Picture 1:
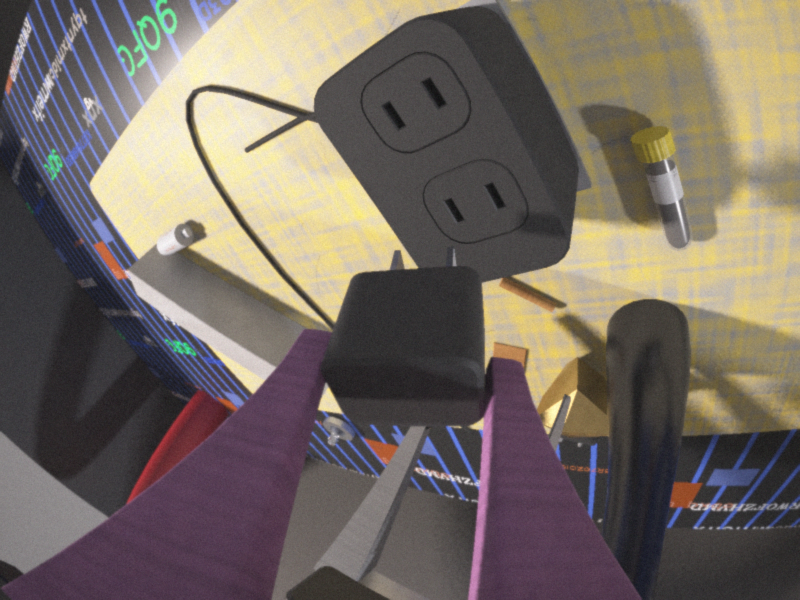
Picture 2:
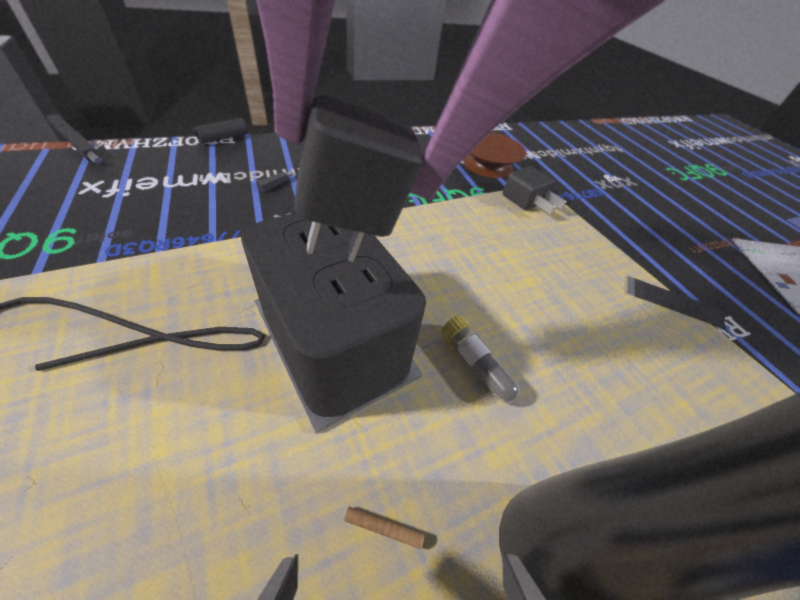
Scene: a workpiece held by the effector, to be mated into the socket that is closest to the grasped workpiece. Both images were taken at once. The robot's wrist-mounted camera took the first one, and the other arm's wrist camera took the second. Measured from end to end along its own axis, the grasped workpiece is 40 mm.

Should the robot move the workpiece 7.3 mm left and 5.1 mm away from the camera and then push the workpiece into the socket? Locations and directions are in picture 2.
No. That move goes the wrong way. Swing the workpiece's tail end 16.0° left, pivoting on its tip. Roll it 24.1° counterclockwise, as seen from its tail end. Move the workpiece 7.3 mm right and 5.1 mm away from the camera. Then guide it straight in.
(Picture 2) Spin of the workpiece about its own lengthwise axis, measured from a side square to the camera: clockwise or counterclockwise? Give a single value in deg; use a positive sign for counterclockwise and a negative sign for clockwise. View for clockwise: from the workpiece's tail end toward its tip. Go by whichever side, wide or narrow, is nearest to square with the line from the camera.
11.9
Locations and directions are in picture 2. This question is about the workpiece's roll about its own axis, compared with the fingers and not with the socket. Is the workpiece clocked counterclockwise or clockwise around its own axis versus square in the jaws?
counterclockwise
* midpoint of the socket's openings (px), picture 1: (474,204)
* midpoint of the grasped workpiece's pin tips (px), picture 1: (425,257)
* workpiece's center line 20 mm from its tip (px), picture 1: (417,316)
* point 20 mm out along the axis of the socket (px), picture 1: (450,247)
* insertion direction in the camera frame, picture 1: [0.40, -0.66, 0.64]
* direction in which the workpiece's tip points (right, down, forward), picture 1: [0.14, -0.67, 0.73]
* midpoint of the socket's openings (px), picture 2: (353,280)
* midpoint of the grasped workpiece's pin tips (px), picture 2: (330,251)
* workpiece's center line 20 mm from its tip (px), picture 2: (347,198)
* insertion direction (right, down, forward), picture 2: [-0.10, 0.65, 0.75]
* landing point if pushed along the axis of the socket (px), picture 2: (332,291)
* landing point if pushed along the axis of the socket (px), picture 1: (449,218)
